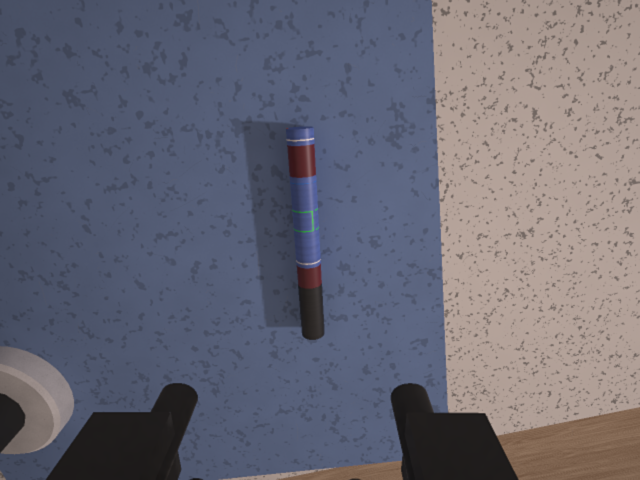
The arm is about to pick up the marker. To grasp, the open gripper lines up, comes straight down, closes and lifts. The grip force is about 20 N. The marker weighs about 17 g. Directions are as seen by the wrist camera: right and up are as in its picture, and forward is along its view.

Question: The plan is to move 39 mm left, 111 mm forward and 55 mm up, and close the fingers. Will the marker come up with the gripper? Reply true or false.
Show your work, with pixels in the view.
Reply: Open fingertips: (192, 241) and (297, 241)
Their height above the table: 7 mm
Way in: a finger hits the marker at (306, 237).
Answer: false

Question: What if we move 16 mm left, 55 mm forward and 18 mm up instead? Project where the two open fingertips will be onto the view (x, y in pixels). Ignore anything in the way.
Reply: (201, 313) and (338, 313)

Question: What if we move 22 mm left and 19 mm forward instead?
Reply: (159, 376) and (327, 376)

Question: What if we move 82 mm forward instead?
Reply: (243, 337) and (363, 337)

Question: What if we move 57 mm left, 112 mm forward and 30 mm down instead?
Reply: (165, 371) and (270, 371)
